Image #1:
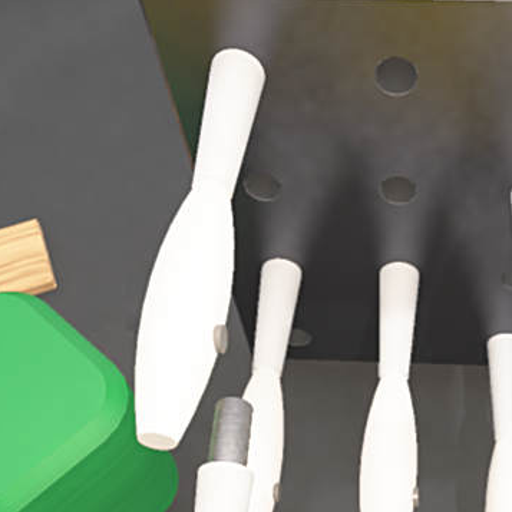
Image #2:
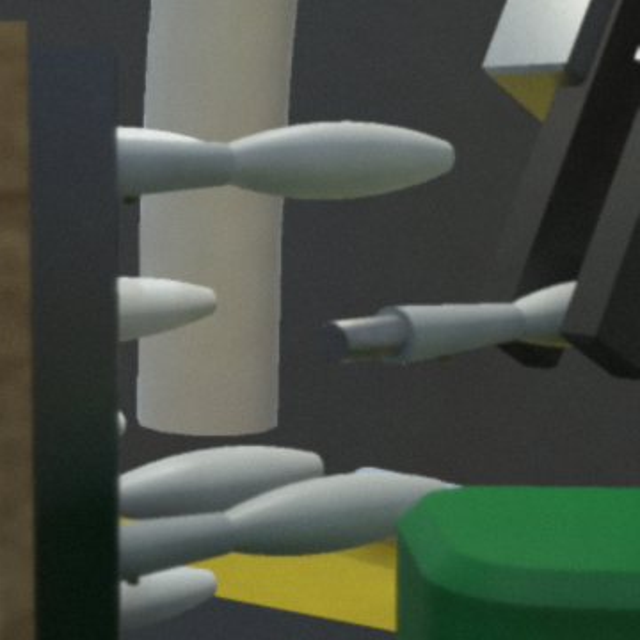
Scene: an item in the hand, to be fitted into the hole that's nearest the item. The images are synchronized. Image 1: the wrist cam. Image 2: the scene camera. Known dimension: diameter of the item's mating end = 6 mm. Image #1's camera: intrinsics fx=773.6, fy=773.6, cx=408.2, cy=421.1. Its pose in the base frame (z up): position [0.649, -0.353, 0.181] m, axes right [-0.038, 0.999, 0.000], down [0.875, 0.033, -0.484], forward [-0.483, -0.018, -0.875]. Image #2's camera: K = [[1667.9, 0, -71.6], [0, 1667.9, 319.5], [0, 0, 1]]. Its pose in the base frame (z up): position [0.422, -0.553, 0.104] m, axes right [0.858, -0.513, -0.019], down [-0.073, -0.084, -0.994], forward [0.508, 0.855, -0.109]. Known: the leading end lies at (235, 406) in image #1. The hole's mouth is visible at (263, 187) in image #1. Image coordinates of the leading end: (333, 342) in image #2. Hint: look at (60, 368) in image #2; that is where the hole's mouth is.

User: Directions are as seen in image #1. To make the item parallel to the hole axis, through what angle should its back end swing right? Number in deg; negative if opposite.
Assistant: -2

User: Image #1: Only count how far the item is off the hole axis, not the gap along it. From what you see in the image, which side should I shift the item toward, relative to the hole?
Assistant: The left

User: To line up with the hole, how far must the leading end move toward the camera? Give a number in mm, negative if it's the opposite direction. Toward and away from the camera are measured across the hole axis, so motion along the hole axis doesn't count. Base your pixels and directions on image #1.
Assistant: 0.3

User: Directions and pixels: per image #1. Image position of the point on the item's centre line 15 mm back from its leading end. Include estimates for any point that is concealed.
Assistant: (224, 492)

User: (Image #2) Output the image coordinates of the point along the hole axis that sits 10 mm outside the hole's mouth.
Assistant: (124, 361)

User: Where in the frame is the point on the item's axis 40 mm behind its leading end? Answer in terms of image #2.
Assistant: (518, 321)

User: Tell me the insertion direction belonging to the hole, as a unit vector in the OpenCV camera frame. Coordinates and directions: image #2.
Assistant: [-0.86, 0.07, -0.51]

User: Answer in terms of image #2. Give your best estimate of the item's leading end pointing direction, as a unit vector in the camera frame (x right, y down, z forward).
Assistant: [-0.84, 0.08, -0.54]

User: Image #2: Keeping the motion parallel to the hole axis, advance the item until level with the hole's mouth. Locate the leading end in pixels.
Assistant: (53, 373)

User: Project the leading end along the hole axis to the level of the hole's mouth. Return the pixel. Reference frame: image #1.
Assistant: (271, 190)
